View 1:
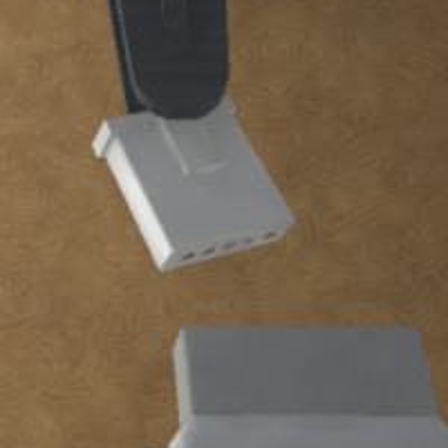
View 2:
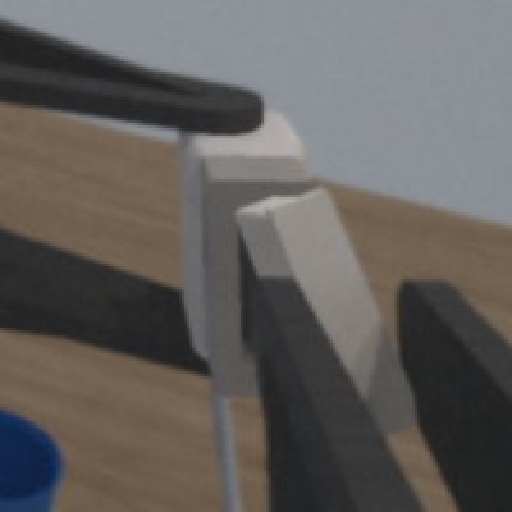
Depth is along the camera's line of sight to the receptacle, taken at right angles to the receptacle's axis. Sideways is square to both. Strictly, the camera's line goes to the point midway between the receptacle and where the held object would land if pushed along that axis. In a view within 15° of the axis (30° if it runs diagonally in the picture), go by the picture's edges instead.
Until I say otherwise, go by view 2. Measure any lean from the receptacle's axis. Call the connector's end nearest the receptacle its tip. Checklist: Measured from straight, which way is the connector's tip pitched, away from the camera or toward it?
The tip is pitched 17.6° away from the camera.
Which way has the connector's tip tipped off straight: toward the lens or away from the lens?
Away from the lens, by 17.6°.
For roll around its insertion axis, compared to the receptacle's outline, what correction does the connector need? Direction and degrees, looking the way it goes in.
Clockwise 17.9°
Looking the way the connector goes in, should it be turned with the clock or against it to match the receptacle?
With it
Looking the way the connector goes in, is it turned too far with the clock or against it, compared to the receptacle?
Against it
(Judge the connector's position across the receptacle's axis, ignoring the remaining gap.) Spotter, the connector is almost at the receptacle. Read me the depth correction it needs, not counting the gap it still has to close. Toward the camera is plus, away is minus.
-4.5 mm
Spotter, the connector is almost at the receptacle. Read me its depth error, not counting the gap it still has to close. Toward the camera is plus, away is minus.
+4.5 mm
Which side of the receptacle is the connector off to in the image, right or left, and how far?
Right, 2.5 mm
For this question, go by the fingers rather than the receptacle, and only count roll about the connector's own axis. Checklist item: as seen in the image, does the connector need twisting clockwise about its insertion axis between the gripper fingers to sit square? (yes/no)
Yes
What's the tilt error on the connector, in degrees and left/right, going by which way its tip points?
11.2° left
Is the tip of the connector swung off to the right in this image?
No.
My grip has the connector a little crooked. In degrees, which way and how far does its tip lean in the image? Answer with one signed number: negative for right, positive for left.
11.2°
